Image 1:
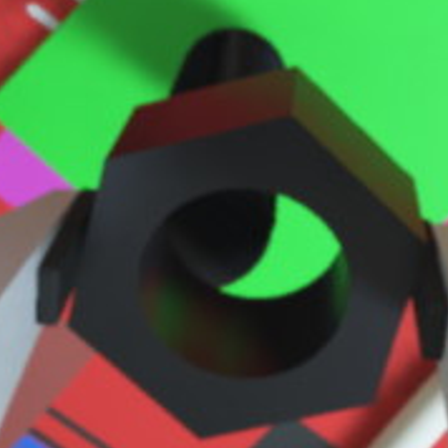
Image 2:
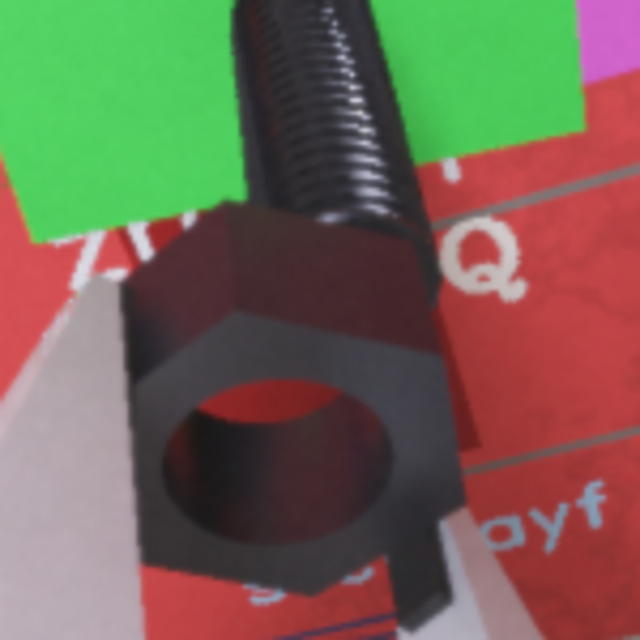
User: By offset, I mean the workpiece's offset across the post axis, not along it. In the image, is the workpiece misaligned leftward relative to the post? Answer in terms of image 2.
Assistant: Yes
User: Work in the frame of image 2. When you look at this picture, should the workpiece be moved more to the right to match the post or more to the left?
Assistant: right
